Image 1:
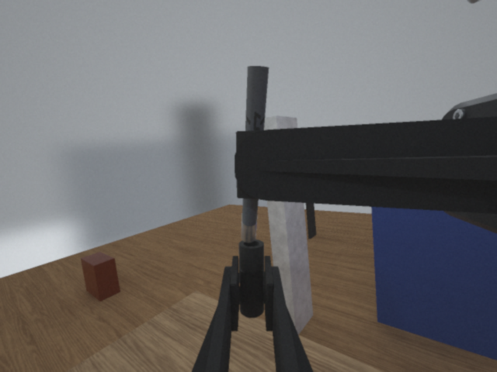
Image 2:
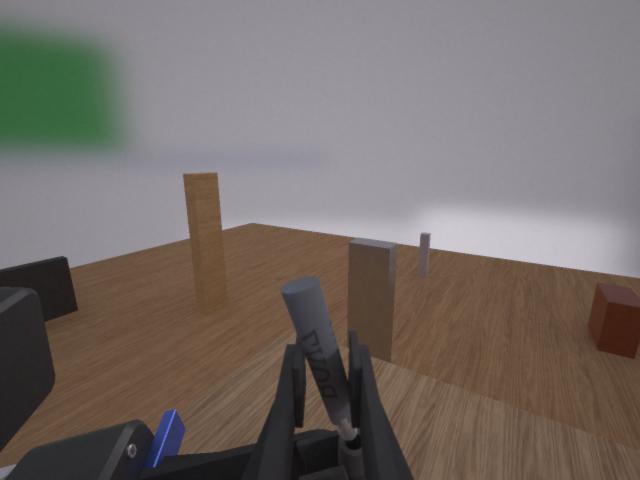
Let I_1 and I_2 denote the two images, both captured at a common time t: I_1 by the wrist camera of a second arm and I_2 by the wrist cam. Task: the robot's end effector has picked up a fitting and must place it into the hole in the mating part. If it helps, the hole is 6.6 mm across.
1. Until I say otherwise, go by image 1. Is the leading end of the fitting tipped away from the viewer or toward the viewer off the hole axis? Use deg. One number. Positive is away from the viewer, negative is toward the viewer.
14

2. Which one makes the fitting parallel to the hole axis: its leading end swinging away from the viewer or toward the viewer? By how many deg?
14° toward

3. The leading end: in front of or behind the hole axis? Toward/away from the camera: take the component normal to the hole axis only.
In front

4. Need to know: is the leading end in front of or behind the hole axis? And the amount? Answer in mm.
1 mm in front

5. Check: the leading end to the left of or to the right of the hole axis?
Left

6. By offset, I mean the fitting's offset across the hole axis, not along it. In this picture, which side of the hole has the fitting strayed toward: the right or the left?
It has strayed toward the left.

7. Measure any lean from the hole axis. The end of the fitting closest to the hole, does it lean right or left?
It leans left.

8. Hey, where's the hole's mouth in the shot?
[251, 243]

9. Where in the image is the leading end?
[248, 239]

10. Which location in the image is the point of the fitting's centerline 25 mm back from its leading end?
[251, 182]

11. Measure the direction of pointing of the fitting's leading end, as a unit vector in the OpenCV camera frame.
[-0.05, 0.93, 0.36]

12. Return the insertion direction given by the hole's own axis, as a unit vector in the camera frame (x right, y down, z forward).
[0.01, 0.99, 0.12]

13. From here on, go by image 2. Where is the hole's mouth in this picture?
[353, 440]

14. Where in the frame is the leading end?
[349, 433]

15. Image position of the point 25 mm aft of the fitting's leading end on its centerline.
[332, 384]

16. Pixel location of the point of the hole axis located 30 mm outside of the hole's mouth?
[355, 372]

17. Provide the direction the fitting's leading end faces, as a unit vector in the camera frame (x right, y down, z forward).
[0.25, 0.88, 0.40]

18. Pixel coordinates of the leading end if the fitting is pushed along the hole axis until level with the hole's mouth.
[349, 438]

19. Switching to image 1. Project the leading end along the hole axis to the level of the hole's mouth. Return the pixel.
[248, 244]

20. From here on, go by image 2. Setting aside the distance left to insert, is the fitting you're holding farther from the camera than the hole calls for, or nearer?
Farther

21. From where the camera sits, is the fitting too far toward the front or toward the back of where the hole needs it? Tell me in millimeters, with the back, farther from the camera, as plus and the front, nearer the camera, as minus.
+1 mm
